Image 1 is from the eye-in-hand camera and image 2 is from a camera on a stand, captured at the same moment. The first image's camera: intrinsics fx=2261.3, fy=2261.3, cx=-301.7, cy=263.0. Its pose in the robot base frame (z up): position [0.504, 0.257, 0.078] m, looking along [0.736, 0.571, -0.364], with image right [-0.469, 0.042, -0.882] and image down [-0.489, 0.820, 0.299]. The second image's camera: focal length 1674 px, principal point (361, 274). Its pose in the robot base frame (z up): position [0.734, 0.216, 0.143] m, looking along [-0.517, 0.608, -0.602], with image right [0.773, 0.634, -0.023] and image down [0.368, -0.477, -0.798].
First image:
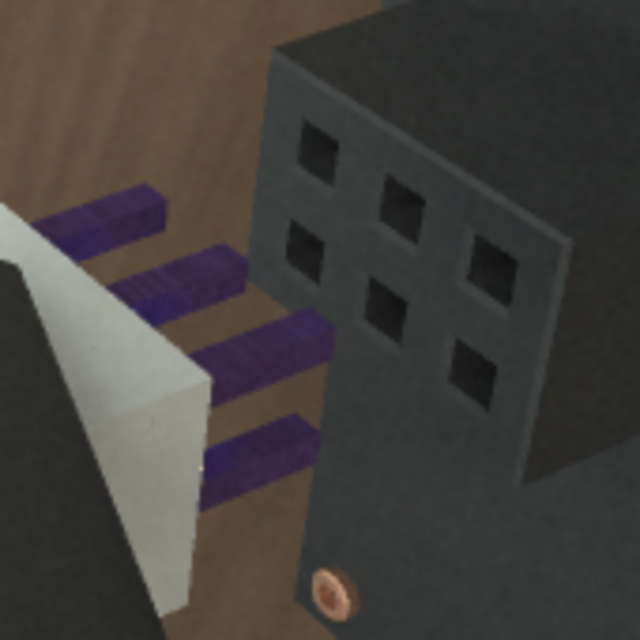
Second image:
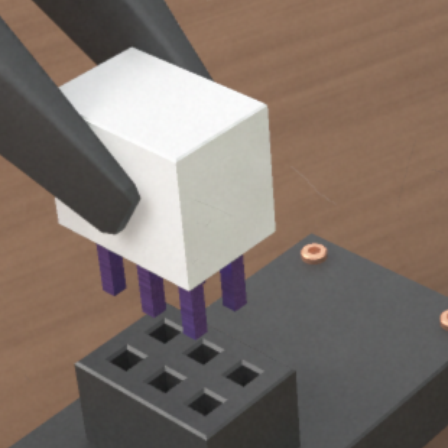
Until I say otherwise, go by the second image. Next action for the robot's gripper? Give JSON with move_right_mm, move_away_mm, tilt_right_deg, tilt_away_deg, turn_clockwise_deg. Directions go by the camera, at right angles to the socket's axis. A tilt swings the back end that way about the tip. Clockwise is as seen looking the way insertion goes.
{"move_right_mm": 0.3, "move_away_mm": 0.3, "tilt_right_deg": 0, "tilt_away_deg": 0, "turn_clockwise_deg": 0}

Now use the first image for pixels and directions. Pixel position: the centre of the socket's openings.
(387, 263)

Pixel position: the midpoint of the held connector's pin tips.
(229, 319)

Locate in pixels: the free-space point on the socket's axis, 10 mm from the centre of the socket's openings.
(266, 310)

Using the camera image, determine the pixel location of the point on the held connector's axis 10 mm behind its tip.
(99, 369)

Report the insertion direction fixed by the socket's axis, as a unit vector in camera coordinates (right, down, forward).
[0.88, -0.30, 0.36]

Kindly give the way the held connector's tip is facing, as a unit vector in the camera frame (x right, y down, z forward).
[0.88, -0.30, 0.36]

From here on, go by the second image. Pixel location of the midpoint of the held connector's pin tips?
(174, 296)

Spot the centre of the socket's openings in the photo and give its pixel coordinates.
(184, 365)

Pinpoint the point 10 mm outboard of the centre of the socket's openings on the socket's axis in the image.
(178, 311)

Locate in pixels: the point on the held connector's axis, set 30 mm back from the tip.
(154, 116)

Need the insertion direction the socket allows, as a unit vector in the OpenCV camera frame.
[0.02, 0.80, 0.60]

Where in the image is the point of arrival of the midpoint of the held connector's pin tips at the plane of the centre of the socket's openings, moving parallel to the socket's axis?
(182, 366)

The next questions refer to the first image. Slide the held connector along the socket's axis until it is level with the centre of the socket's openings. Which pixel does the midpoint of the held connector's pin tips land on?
(388, 257)
